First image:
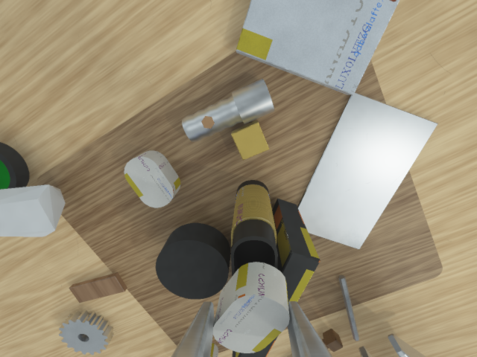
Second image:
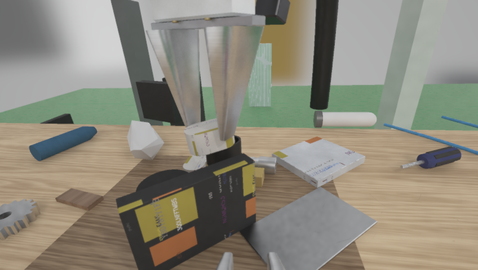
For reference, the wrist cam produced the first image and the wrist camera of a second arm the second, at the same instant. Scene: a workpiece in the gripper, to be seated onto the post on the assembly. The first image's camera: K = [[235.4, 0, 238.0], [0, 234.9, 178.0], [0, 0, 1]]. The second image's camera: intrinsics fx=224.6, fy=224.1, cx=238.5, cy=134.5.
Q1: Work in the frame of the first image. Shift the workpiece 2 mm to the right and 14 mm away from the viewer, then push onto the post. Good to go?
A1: Not yet. That move goes the wrong way. Tilt the workpiece's rear end 4° to the right and 4° toward the viewer, pivoting on its leading end. Roll it 31° anticlockwise, as seen from its rear end. Move the workpiece 2 mm to the right and 14 mm toward the viewer. Then slide it straight on.
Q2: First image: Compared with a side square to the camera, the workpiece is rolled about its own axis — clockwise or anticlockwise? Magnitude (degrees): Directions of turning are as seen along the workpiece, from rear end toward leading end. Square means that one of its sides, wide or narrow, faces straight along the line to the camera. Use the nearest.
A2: 28° clockwise
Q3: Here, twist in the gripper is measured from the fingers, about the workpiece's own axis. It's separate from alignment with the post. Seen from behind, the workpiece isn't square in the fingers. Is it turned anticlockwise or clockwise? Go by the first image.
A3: clockwise
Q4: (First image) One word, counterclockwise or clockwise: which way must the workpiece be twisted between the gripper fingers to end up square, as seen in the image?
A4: counterclockwise
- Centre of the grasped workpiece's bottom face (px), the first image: x=251, y=290
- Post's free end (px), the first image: x=254, y=267
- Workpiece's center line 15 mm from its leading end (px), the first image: x=250, y=315
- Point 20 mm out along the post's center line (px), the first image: x=255, y=297
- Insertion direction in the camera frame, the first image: [0.04, -0.33, 0.94]
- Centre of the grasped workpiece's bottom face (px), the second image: x=212, y=145
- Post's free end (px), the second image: x=223, y=142
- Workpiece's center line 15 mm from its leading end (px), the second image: x=209, y=131
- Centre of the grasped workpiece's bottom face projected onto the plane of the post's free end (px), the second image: x=212, y=147
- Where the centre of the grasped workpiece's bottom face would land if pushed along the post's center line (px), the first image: x=251, y=287
